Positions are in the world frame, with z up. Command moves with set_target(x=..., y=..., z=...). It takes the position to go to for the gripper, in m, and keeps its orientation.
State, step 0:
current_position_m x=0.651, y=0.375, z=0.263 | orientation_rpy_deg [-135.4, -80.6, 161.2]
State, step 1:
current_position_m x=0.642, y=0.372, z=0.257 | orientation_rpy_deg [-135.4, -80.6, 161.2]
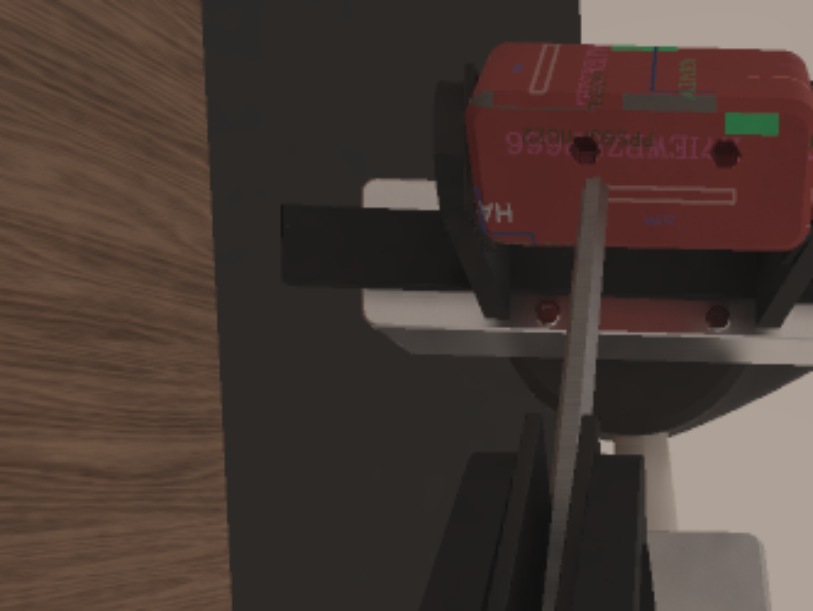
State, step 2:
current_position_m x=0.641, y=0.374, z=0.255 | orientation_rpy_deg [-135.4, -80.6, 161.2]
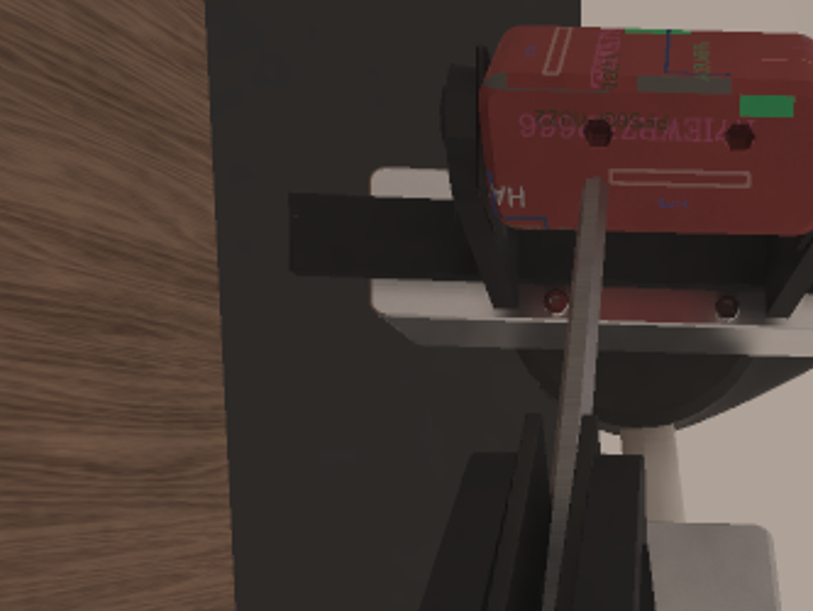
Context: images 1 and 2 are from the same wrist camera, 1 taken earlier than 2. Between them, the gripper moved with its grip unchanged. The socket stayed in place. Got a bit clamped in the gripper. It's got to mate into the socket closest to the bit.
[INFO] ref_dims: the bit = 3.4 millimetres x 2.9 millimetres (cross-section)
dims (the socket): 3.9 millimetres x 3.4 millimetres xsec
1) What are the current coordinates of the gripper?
x=0.641, y=0.374, z=0.255

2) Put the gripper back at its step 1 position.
set_target(x=0.642, y=0.372, z=0.257)
